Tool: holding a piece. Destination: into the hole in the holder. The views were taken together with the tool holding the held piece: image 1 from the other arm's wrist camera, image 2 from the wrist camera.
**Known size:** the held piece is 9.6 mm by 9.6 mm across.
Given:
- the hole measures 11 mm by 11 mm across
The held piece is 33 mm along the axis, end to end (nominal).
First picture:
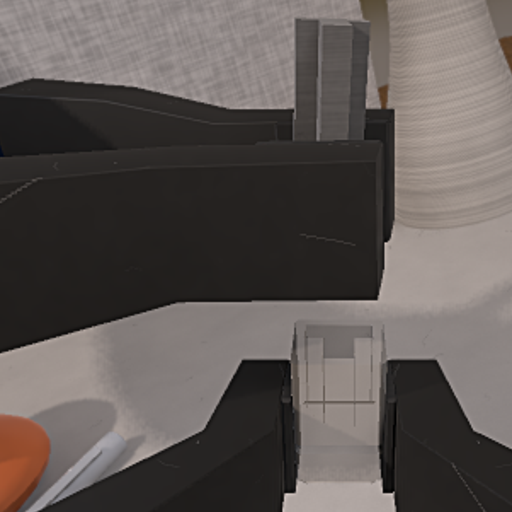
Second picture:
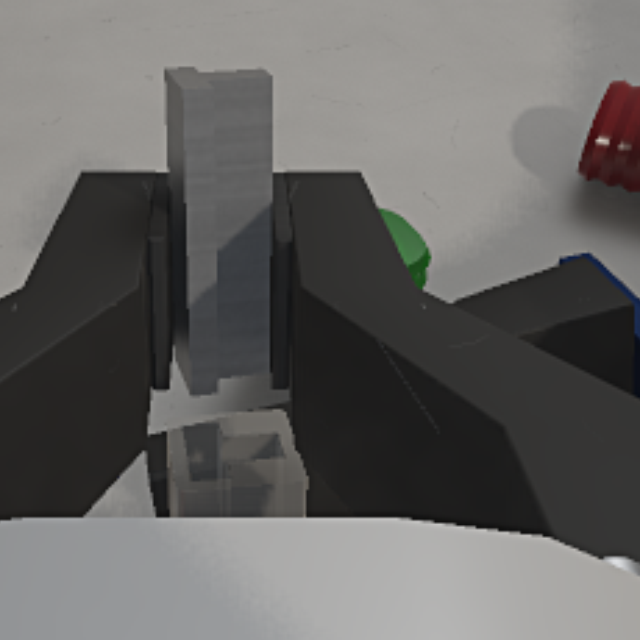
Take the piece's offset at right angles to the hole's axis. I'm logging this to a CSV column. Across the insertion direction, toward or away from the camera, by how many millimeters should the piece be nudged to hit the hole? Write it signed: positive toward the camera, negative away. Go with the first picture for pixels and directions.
1

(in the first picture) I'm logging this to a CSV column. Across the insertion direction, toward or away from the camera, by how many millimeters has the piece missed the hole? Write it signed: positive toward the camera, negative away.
-1

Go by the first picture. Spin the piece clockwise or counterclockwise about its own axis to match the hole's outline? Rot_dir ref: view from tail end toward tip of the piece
clockwise

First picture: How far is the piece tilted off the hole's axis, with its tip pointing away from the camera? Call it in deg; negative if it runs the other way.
0

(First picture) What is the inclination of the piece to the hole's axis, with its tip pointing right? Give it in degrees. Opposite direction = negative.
-3

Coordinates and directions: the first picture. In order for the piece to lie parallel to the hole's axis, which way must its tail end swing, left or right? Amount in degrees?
3° left
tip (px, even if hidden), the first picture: (326, 269)
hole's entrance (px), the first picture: (338, 340)
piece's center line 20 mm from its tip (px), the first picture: (330, 130)
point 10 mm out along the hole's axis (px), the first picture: (338, 282)
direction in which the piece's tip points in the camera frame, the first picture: [-0.04, 0.84, 0.55]
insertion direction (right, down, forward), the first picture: [0.00, 0.84, 0.55]
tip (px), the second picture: (224, 370)
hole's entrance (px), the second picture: (233, 447)
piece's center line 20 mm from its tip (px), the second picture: (222, 198)
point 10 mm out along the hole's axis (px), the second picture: (233, 372)
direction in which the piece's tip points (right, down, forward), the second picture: [0.01, 0.94, 0.35]
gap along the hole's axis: 12 mm
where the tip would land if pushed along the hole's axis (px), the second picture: (225, 458)
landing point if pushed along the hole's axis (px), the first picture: (327, 337)

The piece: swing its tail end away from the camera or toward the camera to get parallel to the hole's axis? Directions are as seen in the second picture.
toward

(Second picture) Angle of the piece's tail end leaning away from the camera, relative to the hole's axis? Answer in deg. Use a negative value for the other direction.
3
